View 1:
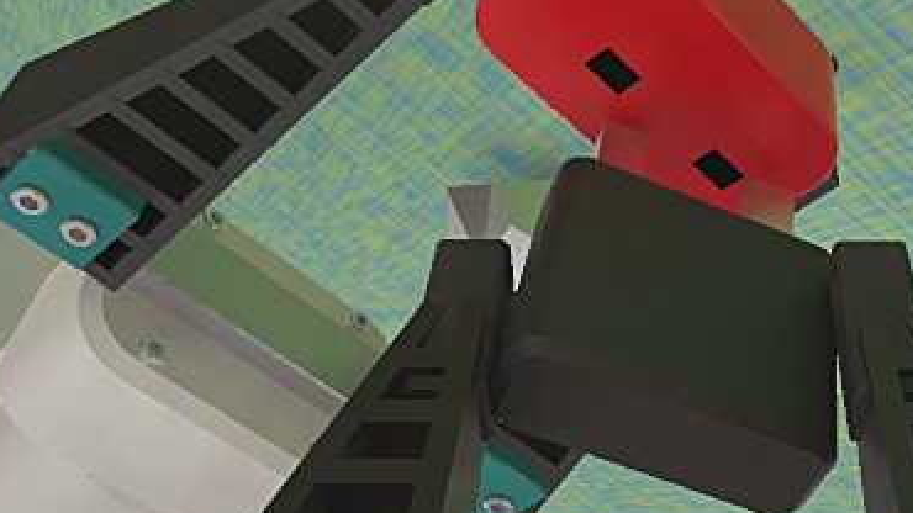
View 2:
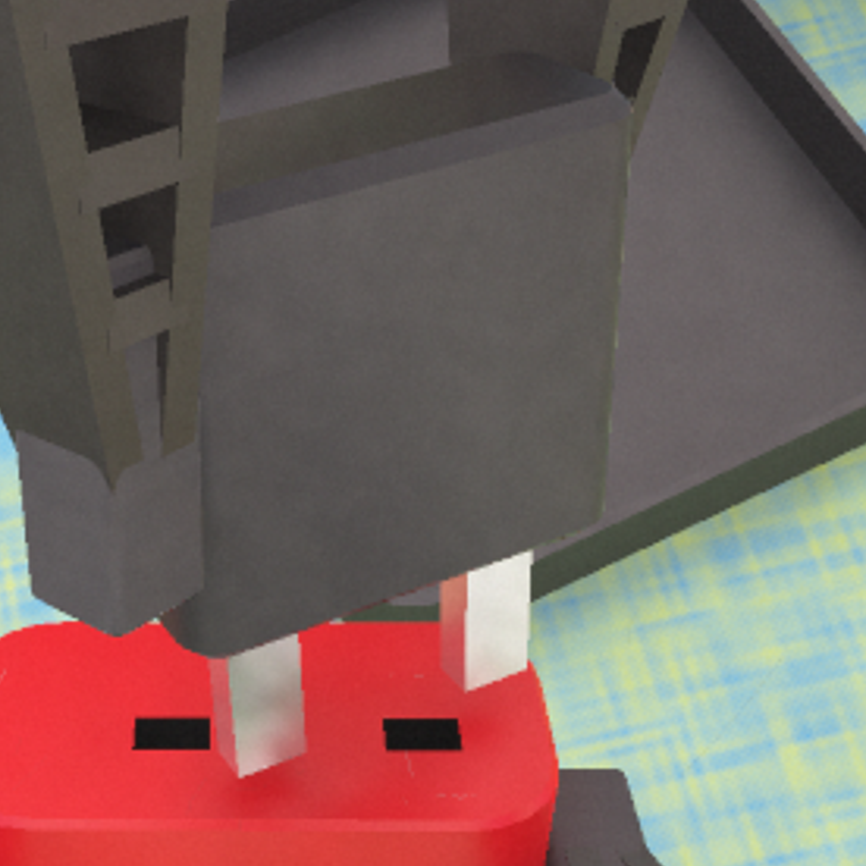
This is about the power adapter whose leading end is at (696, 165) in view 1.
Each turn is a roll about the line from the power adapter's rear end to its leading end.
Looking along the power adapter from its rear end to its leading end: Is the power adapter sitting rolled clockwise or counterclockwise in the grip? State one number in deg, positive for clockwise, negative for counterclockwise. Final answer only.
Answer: +22

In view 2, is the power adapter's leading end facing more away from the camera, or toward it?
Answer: away

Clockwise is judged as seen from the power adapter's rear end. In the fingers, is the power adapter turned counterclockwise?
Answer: no
